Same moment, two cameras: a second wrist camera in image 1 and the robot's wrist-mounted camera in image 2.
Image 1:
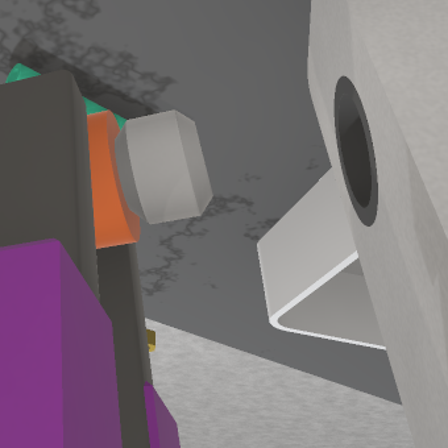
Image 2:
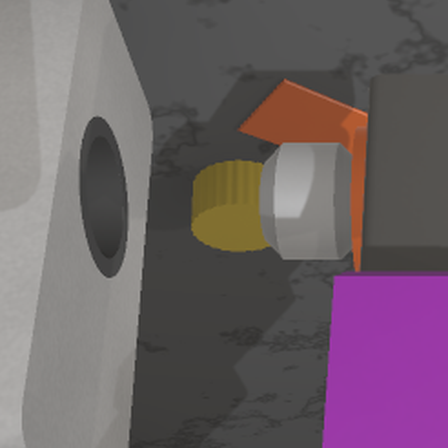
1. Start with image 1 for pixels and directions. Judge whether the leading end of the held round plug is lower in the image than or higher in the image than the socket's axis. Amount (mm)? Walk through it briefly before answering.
Leading end at (203, 158), socket at (353, 149)
Gap along the axis ≈ 23.8 mm
Pushed straight in, it lands at (356, 148)
Its miss has a component of 0.5 px up in the image
Scale that way ≈ 6.35 px/mm
Offset = 0.5 / 6.35 = 0.1 mm
Final answer: higher, 0.1 mm
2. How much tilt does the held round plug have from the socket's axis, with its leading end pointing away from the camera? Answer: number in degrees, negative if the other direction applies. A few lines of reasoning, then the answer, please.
If it were straight, the held round plug would be seen about 91° from end-on
It's seen about 90° from end-on
Its back end leans 91 - 90 = 1° toward the camera, so its leading end points away from the camera
Final answer: 1
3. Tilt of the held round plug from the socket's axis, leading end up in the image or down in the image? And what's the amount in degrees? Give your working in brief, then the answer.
Leading end at (203, 158)
10 mm back along its center line: (146, 169)
If it were straight, that would be at (145, 162)
The difference has a component of 7.6 px down in the image
At about 5.84 px/mm, that's 7.6 / 5.84 = 1.3 mm
Its back end leans asin(1.3 / 10) = 7° that way, so its leading end points up in the image
Final answer: up, 7°
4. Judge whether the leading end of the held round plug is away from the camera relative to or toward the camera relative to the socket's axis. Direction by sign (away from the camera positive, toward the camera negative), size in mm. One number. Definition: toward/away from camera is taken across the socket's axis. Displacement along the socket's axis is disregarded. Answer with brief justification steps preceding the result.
Image 1: leading end at (203, 158), socket at (353, 149)
Image 2: leading end at (268, 201), socket at (105, 197)
Let g be the gap along the axis, d the offset away from image 1's camera, and s the offset downward in image 1
s ≈ -0.1 mm
In image 1 it looks 22.8 mm out along the axis: 0.98 g + 0.21 d = 22.8
In image 2 it looks 2.0 mm across the axis (down is positive): -0.93 d + 0.36 s = 2.0
Solving: g = 23.7 mm, d = -2.2 mm
Final answer: -2.2
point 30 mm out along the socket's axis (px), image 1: (167, 161)
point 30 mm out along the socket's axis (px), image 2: (307, 186)
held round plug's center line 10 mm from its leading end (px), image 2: (332, 201)
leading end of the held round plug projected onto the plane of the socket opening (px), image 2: (108, 210)
